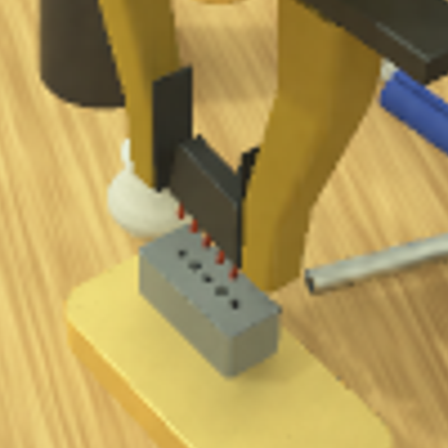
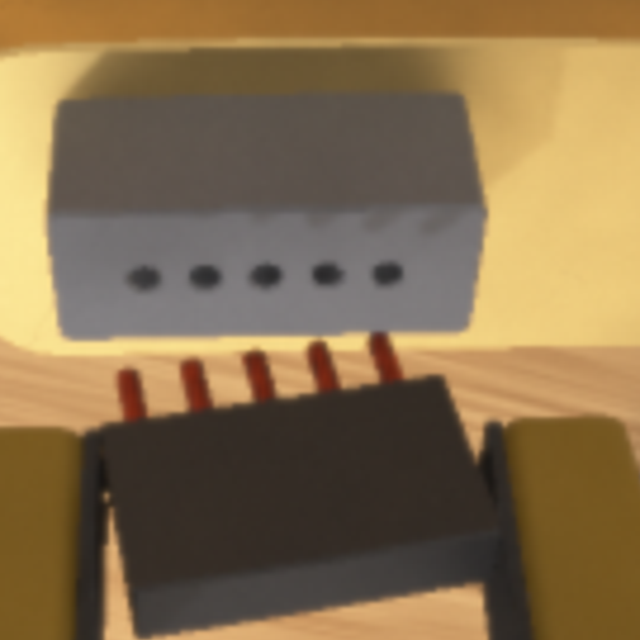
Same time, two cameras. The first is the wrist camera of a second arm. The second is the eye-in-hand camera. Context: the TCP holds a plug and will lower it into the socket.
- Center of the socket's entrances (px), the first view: (208, 277)
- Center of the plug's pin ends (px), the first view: (206, 245)
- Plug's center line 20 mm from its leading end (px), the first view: (222, 187)
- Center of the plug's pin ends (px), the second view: (254, 357)
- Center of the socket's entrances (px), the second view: (266, 277)
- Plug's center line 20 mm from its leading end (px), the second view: (309, 552)
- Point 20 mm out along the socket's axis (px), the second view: (276, 469)
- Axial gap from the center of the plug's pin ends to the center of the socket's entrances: 9.2 mm
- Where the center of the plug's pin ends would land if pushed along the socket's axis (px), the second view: (250, 274)
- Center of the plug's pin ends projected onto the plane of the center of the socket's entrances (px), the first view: (206, 273)
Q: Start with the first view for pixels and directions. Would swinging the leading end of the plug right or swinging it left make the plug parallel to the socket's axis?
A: Right
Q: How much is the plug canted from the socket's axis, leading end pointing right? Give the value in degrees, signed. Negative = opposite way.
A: -9
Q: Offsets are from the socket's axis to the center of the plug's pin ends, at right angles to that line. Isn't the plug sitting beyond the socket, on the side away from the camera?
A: Yes
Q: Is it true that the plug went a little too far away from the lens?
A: Yes
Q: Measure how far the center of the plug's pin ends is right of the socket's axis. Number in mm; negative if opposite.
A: -0.5
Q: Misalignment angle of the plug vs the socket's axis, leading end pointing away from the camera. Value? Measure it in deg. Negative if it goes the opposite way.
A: 5
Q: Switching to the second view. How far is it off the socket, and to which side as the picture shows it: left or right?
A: 1.3 mm to the left
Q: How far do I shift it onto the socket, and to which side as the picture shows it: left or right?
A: 1.3 mm to the right
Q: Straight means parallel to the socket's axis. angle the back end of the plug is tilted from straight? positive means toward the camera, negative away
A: +4°
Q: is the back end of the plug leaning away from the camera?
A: no
